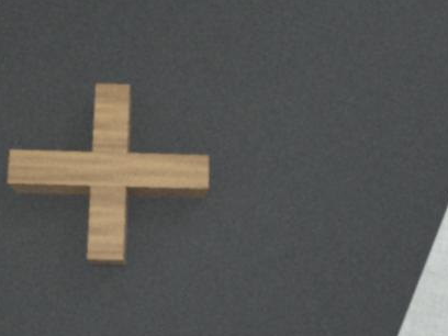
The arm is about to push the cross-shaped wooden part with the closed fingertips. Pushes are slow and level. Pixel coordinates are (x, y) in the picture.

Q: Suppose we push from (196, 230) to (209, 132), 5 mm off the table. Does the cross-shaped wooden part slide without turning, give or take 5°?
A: No
